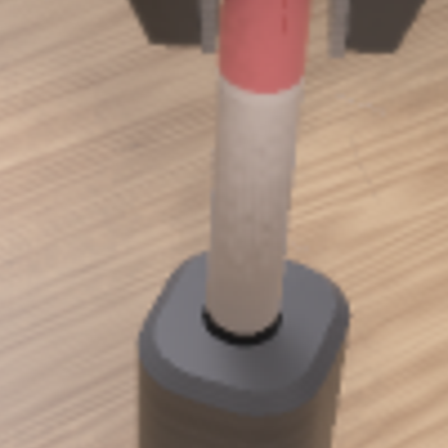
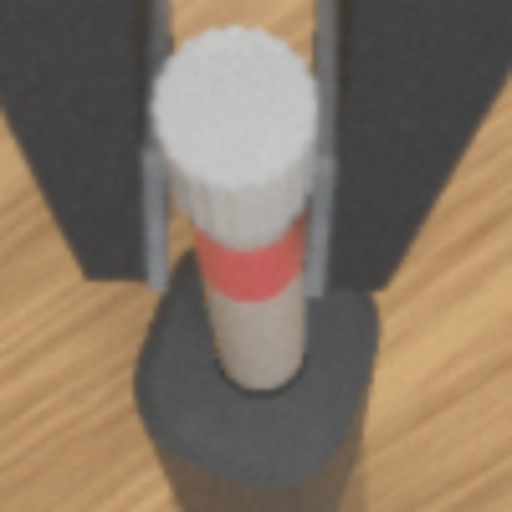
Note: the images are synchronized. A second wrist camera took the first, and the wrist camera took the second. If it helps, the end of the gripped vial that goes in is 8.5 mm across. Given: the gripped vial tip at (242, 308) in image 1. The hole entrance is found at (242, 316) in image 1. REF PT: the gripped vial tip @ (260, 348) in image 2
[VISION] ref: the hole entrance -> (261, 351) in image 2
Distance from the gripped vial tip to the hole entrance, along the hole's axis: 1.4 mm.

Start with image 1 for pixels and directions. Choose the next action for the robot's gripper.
It's lined up and straight, so slide it straight in.
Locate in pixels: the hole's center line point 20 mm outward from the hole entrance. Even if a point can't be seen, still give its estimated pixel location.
(251, 190)
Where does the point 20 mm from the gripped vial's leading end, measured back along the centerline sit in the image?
(252, 181)
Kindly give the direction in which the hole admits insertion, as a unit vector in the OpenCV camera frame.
[-0.08, 0.63, 0.77]
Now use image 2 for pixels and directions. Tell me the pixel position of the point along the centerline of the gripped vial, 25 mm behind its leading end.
(253, 283)
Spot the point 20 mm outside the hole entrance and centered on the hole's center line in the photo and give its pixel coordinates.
(256, 302)
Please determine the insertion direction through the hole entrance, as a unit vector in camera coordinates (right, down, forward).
[0.01, 0.04, 1.00]
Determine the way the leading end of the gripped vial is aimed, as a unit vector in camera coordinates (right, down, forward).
[0.01, 0.04, 1.00]
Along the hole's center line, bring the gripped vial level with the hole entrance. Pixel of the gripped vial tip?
(261, 351)
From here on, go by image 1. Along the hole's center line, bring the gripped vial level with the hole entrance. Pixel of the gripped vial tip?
(242, 316)
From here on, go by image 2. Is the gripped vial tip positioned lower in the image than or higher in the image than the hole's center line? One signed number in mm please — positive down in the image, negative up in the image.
0.0
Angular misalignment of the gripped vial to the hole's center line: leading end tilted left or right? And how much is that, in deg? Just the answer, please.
0 degrees
